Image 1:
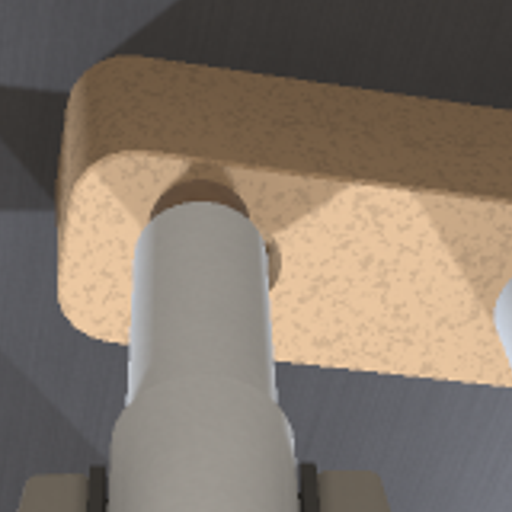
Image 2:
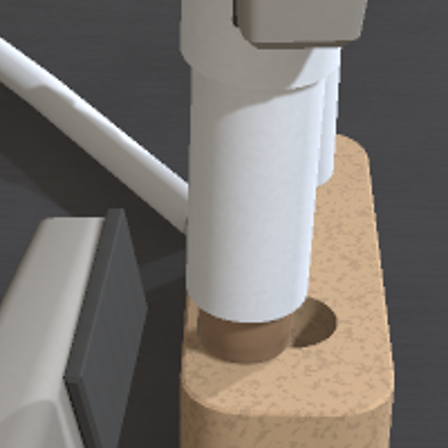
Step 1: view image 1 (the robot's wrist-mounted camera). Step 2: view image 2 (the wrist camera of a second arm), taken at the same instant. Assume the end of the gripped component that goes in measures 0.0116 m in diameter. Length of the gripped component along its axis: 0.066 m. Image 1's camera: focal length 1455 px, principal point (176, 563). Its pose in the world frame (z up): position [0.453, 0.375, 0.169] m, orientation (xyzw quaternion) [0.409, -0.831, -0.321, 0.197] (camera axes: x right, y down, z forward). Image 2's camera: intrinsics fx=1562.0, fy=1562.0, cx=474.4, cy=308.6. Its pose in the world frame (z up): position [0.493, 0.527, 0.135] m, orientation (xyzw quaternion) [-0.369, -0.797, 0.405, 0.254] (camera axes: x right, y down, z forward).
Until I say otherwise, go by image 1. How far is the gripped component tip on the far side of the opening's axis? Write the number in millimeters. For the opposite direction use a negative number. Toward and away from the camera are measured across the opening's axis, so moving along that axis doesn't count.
-6.7
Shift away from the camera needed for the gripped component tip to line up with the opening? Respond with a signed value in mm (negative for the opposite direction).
6.7
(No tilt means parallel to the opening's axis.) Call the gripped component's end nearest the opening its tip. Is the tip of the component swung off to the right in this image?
Yes.
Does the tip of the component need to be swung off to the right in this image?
No.
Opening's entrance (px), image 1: (228, 266)
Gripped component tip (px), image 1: (199, 222)
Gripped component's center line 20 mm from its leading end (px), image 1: (200, 325)
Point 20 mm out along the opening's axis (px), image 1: (245, 368)
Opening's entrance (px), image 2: (288, 320)
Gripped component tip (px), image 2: (244, 336)
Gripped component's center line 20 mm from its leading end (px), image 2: (252, 201)
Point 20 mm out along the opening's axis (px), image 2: (294, 182)
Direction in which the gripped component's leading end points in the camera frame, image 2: [-0.13, 0.79, 0.59]
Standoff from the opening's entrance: 0.5 mm
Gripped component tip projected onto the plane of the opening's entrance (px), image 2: (244, 339)
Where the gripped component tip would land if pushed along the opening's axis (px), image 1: (199, 220)
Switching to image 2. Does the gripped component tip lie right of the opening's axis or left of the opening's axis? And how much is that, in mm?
5.4 mm left
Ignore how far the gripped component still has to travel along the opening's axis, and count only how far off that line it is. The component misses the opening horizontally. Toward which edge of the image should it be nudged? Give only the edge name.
right
